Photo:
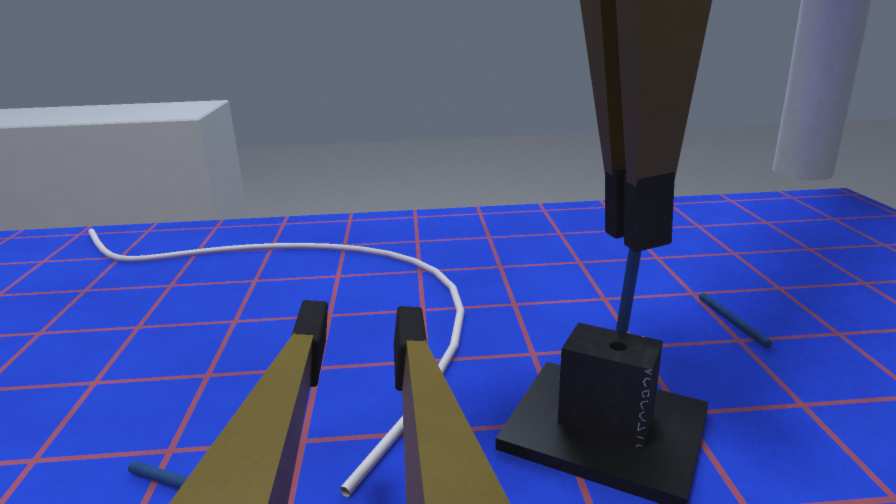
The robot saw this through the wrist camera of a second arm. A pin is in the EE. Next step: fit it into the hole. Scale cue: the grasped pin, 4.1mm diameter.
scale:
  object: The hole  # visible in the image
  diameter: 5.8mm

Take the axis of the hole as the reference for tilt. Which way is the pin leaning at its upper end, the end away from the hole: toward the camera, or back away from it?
Toward the camera
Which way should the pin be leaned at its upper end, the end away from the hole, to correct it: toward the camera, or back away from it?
Back away from it
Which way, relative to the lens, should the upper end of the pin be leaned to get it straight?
Away from the lens
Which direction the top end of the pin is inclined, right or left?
It is inclined to the right.
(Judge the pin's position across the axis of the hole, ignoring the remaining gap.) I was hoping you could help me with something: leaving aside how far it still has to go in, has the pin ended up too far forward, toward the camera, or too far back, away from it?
back
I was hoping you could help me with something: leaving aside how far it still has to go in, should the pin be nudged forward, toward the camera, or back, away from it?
forward
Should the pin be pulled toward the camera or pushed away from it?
pulled
